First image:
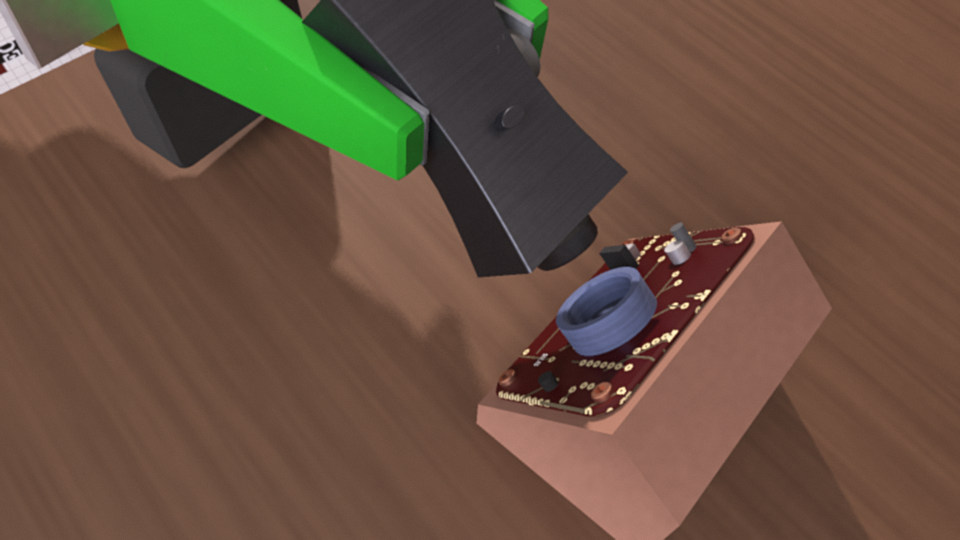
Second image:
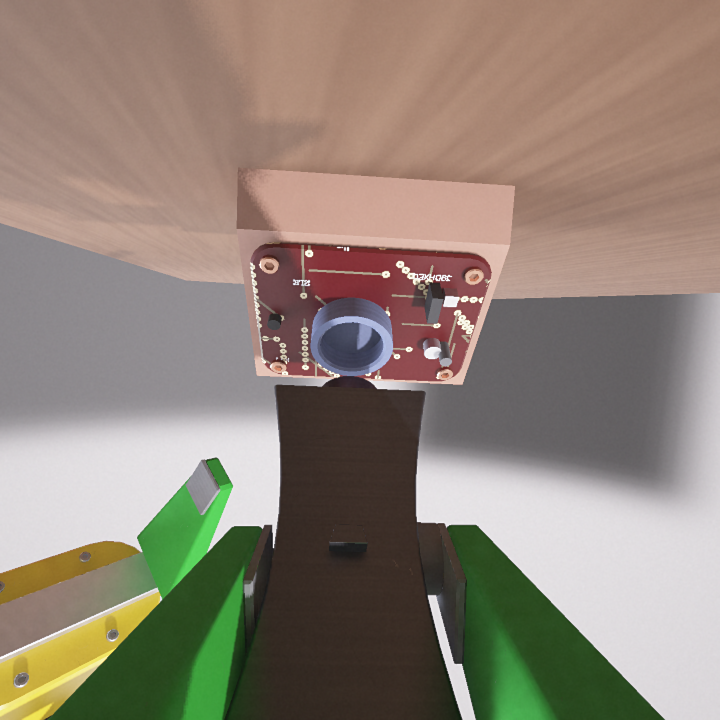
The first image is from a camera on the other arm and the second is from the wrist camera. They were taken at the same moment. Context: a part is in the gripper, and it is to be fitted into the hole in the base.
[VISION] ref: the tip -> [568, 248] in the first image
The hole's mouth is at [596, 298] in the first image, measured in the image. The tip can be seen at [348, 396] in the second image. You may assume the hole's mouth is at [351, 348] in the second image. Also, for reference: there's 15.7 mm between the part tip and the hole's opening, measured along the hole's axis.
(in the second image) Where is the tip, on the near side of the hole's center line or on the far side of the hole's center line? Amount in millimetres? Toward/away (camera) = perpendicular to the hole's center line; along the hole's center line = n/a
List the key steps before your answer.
The second image: tip at [348, 396], hole at [351, 348]
The first image: tip at [568, 248], hole at [596, 298]
Let g be the gap along the axis, d the offset away from the second image's camera, and s the offset to the right in the second image
s ≈ -0.6 mm
In the second image it looks 12.9 mm out along the axis: 0.69 g + 0.72 d = 12.9
In the first image it looks 13.2 mm out along the axis: 0.91 g - 0.34 d + 0.23 s = 13.2
Solving: g = 15.7 mm, d = 2.8 mm
Answer: Far side, 2.8 mm
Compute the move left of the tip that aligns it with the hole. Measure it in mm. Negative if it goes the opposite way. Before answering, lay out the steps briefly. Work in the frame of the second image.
Tip at [348, 396], hole at [351, 348]
Gap along the axis ≈ 15.7 mm
Pushed straight in, it lands at [349, 355]
Its miss has a component of 2.0 px left
Scale that way ≈ 3.46 px/mm
Offset = 2.0 / 3.46 = 0.6 mm
Answer: -0.6
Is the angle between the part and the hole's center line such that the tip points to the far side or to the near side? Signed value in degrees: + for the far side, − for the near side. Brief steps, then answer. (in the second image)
If it were straight, the part would be seen about 50° from end-on
It's seen about 50° from end-on
Its back end leans 50 - 50 = 0°
Answer: 0
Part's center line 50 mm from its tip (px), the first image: [443, 70]
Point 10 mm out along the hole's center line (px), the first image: [574, 266]
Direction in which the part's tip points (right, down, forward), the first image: [0.58, 0.76, 0.29]
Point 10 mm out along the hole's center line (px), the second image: [351, 373]
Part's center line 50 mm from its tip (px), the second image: [344, 597]
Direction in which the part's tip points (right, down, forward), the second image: [0.00, -0.71, 0.71]
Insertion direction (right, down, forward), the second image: [0.00, -0.71, 0.70]
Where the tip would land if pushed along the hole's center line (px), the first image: [603, 299]
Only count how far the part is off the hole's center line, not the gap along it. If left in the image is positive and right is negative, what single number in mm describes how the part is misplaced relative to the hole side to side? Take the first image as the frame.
-1.1 mm
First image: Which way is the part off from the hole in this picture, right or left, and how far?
Right, 1.1 mm
